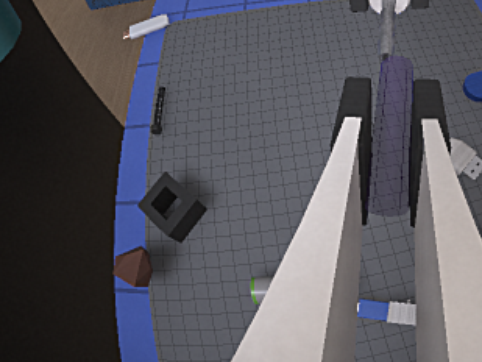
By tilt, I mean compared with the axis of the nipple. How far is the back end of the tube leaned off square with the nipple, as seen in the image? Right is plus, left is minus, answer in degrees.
-2°
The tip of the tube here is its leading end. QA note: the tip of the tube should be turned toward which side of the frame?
Left
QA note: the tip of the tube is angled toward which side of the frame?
Right
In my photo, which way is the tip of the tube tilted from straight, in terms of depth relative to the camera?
Away from the camera
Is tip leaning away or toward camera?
away
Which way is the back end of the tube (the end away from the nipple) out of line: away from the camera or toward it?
Toward it
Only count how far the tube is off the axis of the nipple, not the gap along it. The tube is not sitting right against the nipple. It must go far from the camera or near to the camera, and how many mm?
Far from the camera, by 0.9 mm.
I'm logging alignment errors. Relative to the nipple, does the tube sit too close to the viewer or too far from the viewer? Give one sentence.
It sits too close to the viewer.
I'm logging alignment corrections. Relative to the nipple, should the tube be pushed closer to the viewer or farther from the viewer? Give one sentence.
It should be pushed farther from the viewer.
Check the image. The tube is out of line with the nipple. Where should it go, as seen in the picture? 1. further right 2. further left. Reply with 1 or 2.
2
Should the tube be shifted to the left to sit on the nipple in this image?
Yes
